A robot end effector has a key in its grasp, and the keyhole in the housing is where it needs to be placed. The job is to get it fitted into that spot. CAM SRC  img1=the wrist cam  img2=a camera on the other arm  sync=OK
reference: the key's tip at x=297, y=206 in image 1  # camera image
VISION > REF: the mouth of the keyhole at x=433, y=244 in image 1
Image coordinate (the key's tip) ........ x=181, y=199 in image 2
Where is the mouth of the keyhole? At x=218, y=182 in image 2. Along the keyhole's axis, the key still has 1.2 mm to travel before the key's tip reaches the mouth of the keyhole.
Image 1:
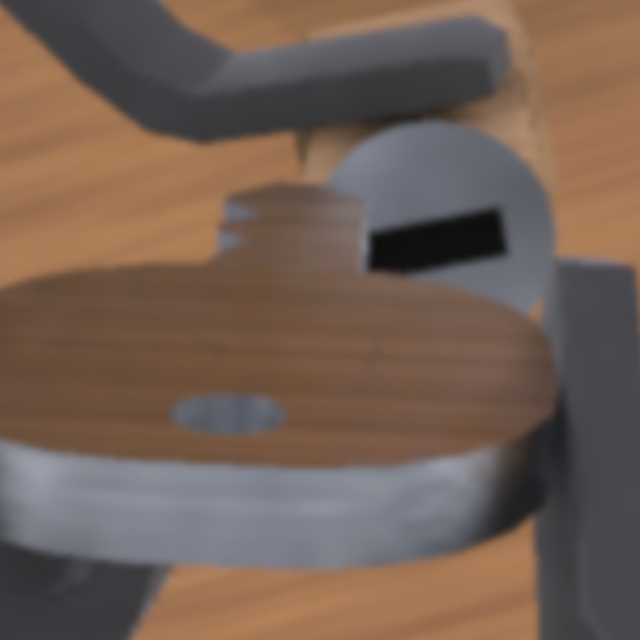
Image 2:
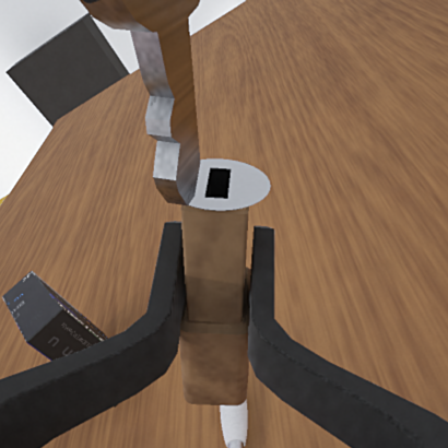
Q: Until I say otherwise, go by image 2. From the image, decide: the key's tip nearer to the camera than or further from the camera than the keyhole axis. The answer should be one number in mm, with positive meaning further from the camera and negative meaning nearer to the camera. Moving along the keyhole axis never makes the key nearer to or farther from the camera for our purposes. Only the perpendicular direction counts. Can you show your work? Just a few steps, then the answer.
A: Image 2: leading end at x=181, y=199, keyhole at x=218, y=182
Image 1: leading end at x=297, y=206, keyhole at x=433, y=244
Let g be the gap along the axis, d the offset away from image 2's camera, and s the offset to the right in image 2
s ≈ -4.7 mm
In image 2 it looks -2.0 mm out along the axis: 0.88 g + 0.47 d + 0.02 s = -2.0
In image 1 it looks -7.1 mm across the axis (right is positive): 0.98 d + 0.22 s = -7.1
Solving: g = 1.1 mm, d = -6.2 mm
Answer: -6.2

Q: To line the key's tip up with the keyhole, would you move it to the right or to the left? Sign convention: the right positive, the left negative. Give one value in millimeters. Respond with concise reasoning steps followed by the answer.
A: Leading end at x=181, y=199, keyhole at x=218, y=182
Gap along the axis ≈ 1.2 mm
Pushed straight in, it lands at x=181, y=207
Its miss has a component of 37.4 px to the left
Scale that way ≈ 7.98 px/mm
Offset = 37.4 / 7.98 = 4.7 mm
Answer: 4.7

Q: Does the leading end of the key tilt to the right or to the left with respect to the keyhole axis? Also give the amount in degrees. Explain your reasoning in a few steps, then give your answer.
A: Leading end at x=181, y=199
10 mm back along its center line: x=171, y=114
If it were straight, that would be at x=176, y=114
The difference has a component of 5.1 px to the left
At about 9.79 px/mm, that's 5.1 / 9.79 = 0.5 mm
Its tail end leans asin(0.5 / 10) = 3° that way, so its leading end points to the right
Answer: Right, 3 degrees

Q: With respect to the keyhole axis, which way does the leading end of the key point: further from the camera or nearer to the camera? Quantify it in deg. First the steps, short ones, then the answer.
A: If it were straight, the key would be seen about 60° from end-on
It's seen about 59° from end-on
Its tail end leans 60 - 59 = 1° nearer to the camera, so its leading end points further from the camera
Answer: Further, 1 degree

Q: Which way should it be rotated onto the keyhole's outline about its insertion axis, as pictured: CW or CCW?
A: CCW

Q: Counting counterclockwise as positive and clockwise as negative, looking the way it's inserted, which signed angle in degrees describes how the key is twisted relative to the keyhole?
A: -14°
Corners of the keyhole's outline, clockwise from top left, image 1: x=355, y=233, x=500, y=205, x=509, y=255, x=366, y=283
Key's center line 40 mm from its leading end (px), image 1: x=220, y=493
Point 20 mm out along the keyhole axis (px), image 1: x=445, y=379
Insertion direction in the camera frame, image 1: [-0.02, -0.44, 0.90]
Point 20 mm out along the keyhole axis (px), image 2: x=219, y=5
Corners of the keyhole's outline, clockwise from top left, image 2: x=209, y=167, x=231, y=169, x=228, y=199, x=204, y=197
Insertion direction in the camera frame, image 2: [-0.07, 0.74, 0.67]
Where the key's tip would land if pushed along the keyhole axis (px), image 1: x=298, y=200
